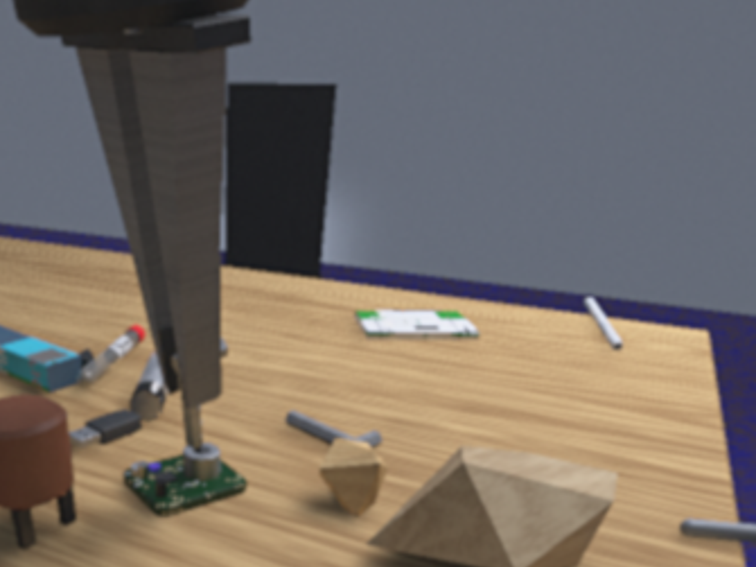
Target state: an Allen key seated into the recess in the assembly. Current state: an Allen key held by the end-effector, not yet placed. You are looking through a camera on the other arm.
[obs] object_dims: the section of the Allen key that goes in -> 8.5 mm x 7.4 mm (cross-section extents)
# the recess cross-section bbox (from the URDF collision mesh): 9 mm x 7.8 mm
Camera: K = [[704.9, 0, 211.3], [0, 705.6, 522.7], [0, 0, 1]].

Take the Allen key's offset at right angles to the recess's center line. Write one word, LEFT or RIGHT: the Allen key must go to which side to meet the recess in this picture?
RIGHT
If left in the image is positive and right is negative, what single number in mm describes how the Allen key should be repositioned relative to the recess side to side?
-3.0 mm
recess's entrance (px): (201, 449)
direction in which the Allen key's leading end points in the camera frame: [0.04, 0.56, 0.83]
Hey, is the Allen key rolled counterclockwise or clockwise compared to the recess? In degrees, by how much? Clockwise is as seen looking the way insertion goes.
Hard to tell from this view: probably between 19° clockwise and 35° counterclockwise. I'd look again from closer, or from another side.
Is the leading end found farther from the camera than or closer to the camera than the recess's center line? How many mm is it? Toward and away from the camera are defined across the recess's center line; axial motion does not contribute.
Hard to tell from this view: probably between 16.0 mm closer and 6.0 mm closer. A closer look or another angle would help.
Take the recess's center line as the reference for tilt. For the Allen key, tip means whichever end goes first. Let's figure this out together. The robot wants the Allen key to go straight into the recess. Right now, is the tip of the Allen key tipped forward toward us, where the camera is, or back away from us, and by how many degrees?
Back away from us, 23 degrees.
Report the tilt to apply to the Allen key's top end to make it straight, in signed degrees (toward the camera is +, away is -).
-23°
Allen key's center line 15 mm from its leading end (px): (192, 418)
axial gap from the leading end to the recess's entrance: 7.7 mm
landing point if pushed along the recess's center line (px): (194, 458)
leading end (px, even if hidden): (194, 442)
